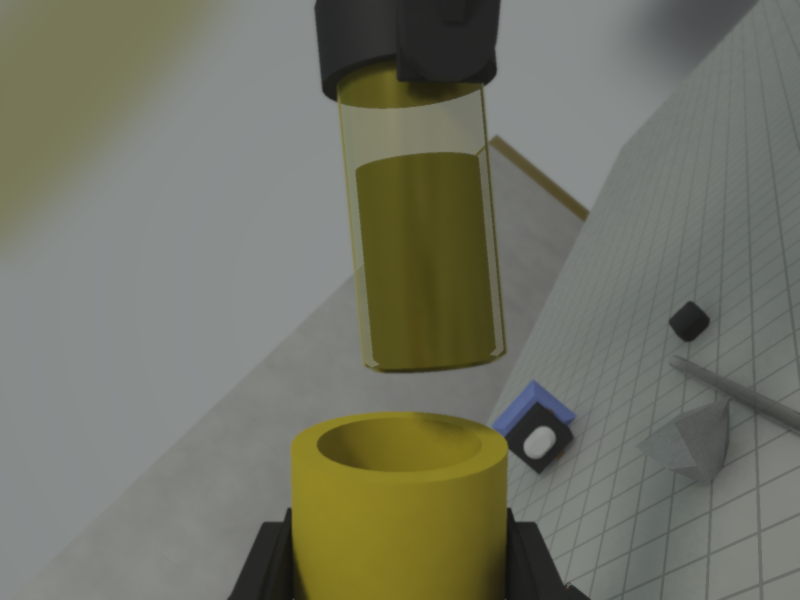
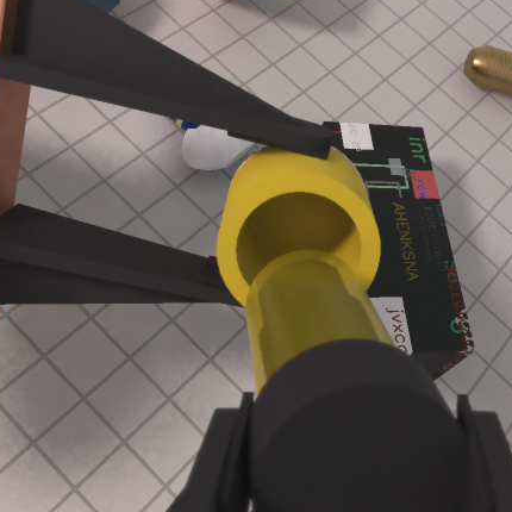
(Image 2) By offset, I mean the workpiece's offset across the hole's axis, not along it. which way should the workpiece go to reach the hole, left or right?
left

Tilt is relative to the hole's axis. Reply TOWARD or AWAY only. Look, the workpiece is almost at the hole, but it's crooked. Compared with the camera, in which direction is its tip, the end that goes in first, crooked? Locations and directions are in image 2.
AWAY

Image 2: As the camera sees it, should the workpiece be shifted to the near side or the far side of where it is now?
the near side

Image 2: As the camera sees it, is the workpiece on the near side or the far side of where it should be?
the far side

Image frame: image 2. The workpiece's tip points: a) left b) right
a
